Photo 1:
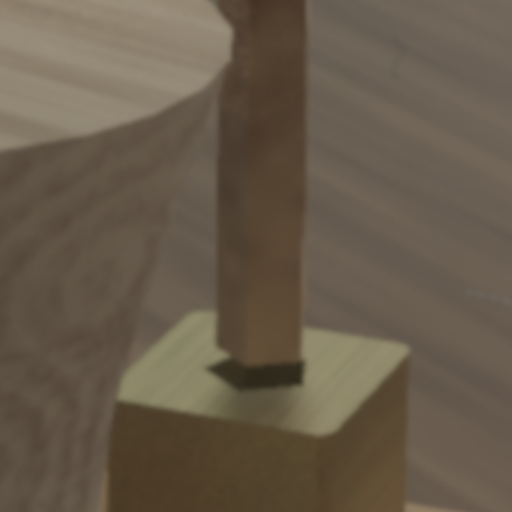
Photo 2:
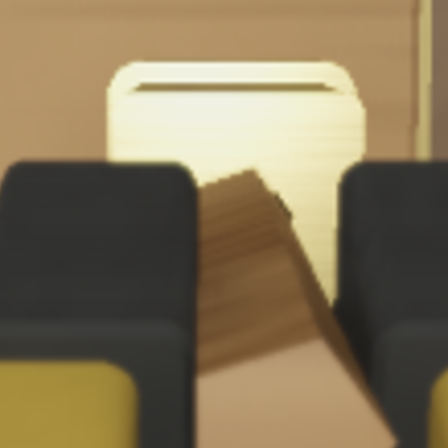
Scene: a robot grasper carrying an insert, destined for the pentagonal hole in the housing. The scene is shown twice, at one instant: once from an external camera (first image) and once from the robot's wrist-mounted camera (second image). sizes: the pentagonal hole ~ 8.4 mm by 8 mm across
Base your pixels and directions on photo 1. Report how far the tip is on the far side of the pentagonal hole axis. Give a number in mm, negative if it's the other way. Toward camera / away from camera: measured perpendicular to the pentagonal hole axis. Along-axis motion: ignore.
-0.1
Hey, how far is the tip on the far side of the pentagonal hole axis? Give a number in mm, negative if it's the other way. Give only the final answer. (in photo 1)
-0.1
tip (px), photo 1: (263, 348)
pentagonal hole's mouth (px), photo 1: (259, 370)
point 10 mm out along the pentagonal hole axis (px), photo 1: (260, 252)
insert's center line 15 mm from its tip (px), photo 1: (265, 169)
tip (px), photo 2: (238, 214)
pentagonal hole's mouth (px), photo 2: (238, 216)
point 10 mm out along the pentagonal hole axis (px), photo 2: (240, 229)
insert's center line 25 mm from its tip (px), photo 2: (246, 251)
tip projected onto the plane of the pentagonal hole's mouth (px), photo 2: (238, 212)
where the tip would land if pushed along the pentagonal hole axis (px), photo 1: (263, 371)
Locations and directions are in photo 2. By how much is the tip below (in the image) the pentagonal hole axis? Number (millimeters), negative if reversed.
-0.3
